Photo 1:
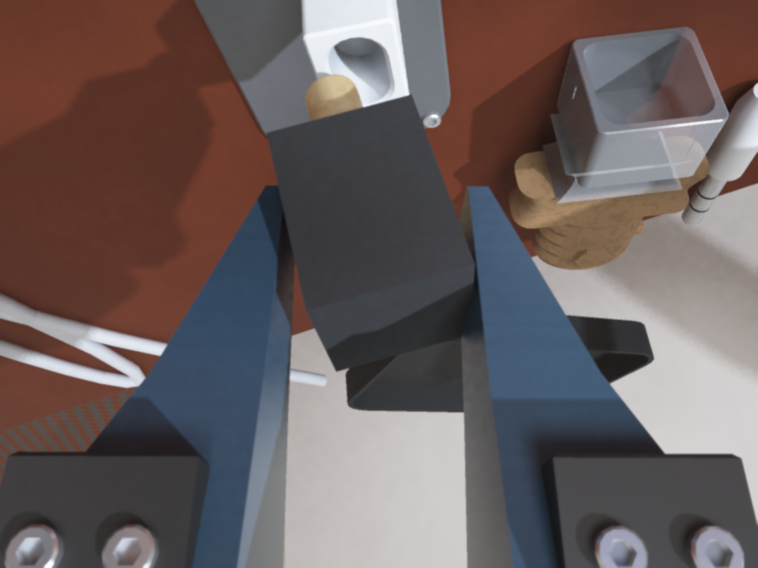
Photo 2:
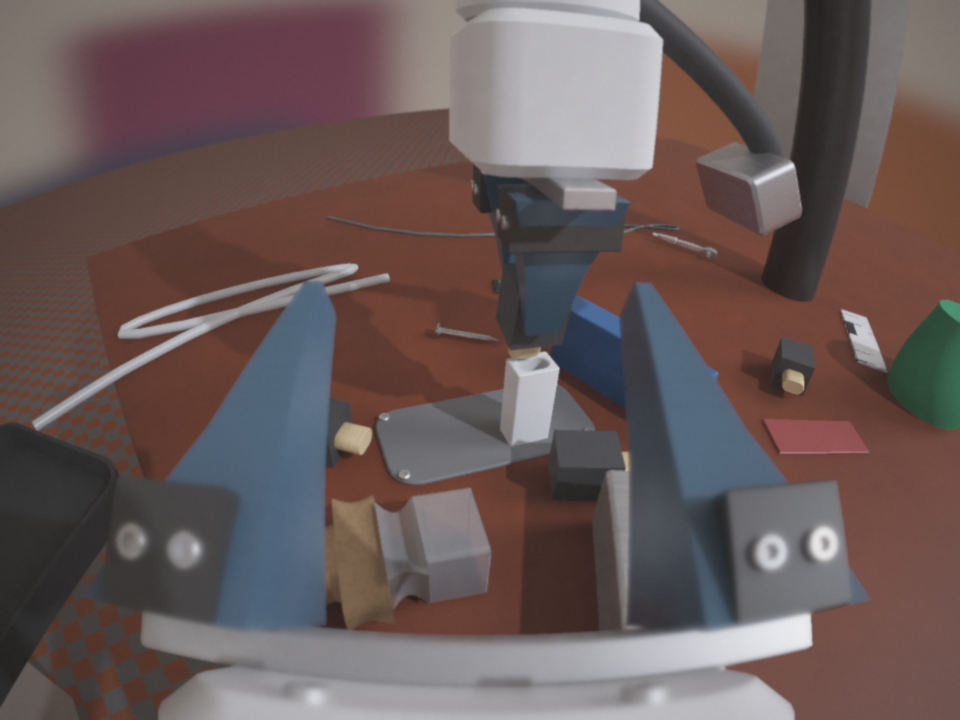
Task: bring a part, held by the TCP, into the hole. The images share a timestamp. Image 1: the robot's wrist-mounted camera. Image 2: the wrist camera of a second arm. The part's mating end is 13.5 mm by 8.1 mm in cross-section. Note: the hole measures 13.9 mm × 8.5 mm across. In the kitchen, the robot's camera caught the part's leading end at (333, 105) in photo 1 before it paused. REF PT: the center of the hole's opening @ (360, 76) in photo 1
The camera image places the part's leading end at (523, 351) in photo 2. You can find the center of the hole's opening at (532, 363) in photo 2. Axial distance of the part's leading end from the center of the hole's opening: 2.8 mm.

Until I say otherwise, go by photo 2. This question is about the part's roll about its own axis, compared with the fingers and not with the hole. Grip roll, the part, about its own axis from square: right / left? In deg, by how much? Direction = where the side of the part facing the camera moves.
right, 6 degrees
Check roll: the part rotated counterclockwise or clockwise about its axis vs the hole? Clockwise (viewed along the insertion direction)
clockwise
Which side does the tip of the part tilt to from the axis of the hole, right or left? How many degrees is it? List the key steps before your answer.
Tip at (523, 351)
10 mm back along its center line: (527, 333)
If it were straight, that would be at (526, 331)
The difference has a component of 1.8 px right
At about 2.49 px/mm, that's 1.8 / 2.49 = 0.7 mm
Its back end leans asin(0.7 / 10) = 4° that way, so its tip points left
So: left, 4 degrees
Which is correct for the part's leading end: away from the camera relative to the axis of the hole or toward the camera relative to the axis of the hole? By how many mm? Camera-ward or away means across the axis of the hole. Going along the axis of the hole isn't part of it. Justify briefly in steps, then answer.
Photo 2: tip at (523, 351), hole at (532, 363)
Photo 1: tip at (333, 105), hole at (360, 76)
Let g be the gap along the axis, d the offset away from photo 2's camera, and s the offset to the right in photo 2
s ≈ -4.2 mm
In photo 2 it looks 4.2 mm out along the axis: 0.82 g + 0.57 d + 0.01 s = 4.2
In photo 1 it looks -4.5 mm across the axis (right is positive): -0.93 d + 0.36 s = -4.5
Solving: g = 2.9 mm, d = 3.2 mm
So: away, 3.2 mm
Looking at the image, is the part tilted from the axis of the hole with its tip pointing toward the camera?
no
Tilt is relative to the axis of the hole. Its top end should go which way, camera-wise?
Away from the camera.
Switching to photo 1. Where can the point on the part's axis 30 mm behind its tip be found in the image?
(382, 271)
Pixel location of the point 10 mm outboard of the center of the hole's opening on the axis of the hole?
(365, 127)
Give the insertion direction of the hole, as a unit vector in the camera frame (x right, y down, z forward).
[-0.08, -0.89, 0.45]
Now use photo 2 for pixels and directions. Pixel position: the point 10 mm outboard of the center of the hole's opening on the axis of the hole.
(535, 342)
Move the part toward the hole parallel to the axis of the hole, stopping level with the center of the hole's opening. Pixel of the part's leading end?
(523, 357)
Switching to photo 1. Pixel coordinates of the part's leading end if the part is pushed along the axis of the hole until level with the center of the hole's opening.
(332, 91)
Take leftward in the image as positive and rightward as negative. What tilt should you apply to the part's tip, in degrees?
-9°
